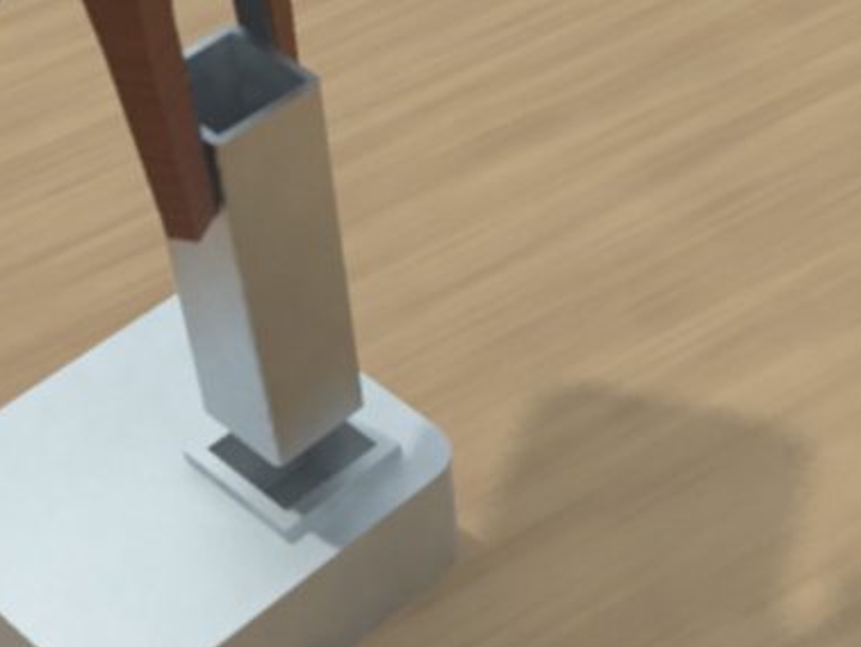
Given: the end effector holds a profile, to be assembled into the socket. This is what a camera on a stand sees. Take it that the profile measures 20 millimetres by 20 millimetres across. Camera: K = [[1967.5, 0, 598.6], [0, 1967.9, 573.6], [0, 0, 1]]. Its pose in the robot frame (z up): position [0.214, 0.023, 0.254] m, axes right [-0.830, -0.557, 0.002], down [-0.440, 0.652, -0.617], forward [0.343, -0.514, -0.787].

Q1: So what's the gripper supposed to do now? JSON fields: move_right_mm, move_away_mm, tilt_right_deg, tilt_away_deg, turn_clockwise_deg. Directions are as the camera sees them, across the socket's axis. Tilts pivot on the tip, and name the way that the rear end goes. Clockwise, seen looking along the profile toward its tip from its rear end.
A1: {"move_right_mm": 0.1, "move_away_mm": -0.2, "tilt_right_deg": 0, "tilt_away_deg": 0, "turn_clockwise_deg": 0}

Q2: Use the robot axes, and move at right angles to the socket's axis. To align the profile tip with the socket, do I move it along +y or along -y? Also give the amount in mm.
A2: 0.0 mm

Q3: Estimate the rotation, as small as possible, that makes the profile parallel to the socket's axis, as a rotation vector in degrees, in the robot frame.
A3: [0, 0, 0]

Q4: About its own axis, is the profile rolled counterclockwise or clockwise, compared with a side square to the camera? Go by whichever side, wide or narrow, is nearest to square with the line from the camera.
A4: Counterclockwise

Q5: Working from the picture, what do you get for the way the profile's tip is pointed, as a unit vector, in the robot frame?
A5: [0.00, 0.00, -1.00]

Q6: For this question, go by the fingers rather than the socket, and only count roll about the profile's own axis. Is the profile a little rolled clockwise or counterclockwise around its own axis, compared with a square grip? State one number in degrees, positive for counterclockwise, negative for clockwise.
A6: -28

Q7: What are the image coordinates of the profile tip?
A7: [284, 406]

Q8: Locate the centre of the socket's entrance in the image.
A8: [292, 446]

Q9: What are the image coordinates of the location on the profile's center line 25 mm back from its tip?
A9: [264, 299]

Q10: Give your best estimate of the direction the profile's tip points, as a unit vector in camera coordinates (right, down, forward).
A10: [0.00, 0.62, 0.79]

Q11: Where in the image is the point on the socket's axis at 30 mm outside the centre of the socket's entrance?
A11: [269, 322]

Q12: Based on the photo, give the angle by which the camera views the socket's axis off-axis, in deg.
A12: 43

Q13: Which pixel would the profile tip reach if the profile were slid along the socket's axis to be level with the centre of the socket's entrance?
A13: [291, 445]

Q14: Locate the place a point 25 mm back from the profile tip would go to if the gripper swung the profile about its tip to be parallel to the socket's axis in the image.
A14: [264, 299]
